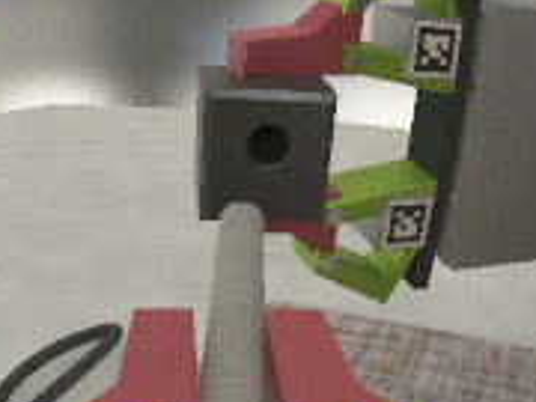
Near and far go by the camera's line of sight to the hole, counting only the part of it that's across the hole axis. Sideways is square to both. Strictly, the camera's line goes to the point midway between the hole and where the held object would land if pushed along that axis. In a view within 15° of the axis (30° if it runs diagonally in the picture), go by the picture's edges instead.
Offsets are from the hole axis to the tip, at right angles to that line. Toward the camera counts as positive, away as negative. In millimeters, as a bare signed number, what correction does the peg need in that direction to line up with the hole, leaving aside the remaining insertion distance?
9

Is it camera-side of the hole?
No.

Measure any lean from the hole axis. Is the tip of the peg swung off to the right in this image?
Yes.

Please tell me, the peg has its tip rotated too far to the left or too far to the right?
Too far to the right.

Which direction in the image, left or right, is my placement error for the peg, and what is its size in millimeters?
Left, 11 mm

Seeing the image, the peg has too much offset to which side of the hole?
The left

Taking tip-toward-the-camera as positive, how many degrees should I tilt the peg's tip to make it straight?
3 degrees
